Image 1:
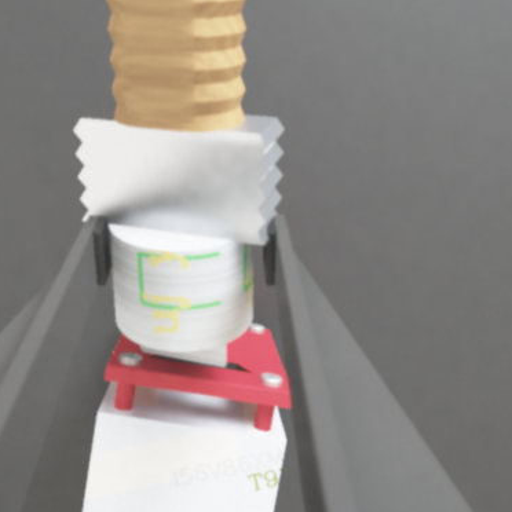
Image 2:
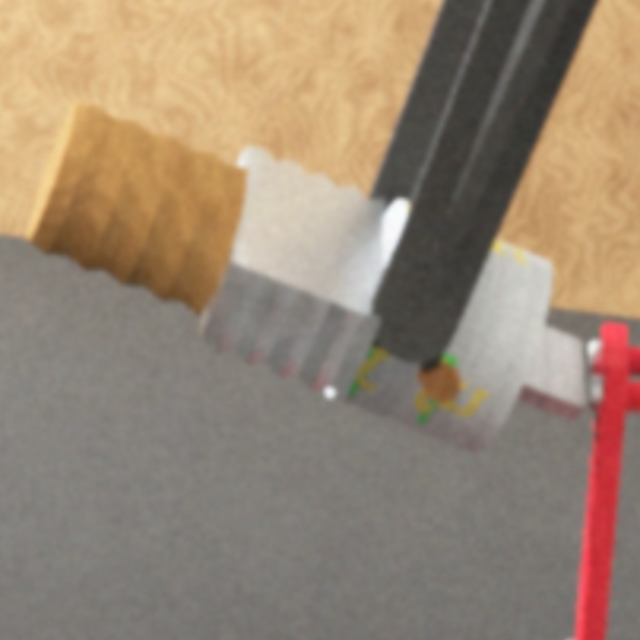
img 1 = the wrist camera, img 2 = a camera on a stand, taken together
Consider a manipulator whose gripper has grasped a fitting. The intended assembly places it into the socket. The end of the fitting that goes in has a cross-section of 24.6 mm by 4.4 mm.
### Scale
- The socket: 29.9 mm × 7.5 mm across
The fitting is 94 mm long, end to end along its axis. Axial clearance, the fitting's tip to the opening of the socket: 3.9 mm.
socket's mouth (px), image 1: (200, 361)
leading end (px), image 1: (185, 354)
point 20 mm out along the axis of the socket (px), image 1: (212, 292)
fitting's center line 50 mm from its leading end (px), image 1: (180, 179)
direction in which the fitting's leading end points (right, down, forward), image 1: [0.00, 0.91, 0.42]
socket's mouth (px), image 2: (596, 432)
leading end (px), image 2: (578, 384)
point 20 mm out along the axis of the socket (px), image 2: (481, 421)
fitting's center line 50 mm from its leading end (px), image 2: (306, 274)
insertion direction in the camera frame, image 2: [0.99, 0.08, 0.10]
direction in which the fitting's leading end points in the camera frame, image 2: [0.89, 0.32, 0.34]
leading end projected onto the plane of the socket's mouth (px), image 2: (600, 386)
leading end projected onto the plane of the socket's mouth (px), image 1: (183, 368)
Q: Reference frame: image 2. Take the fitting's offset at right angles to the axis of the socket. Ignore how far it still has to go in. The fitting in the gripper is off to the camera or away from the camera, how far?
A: To the camera, 6.1 mm.
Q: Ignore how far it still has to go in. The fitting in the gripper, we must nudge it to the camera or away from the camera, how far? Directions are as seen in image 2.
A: Away from the camera, 6.1 mm.
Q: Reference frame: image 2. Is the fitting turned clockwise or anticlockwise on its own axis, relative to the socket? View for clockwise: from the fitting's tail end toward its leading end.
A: clockwise
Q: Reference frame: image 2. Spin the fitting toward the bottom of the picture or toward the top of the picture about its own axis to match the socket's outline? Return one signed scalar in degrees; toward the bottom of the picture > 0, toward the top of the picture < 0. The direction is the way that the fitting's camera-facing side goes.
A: -18
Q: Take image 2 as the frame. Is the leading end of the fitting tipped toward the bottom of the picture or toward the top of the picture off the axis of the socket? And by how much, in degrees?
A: down, 16°
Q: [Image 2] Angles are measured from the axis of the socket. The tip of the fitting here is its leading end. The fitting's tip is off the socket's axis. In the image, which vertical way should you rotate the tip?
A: Up
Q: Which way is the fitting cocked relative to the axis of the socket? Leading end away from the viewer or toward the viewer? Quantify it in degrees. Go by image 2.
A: away, 13°
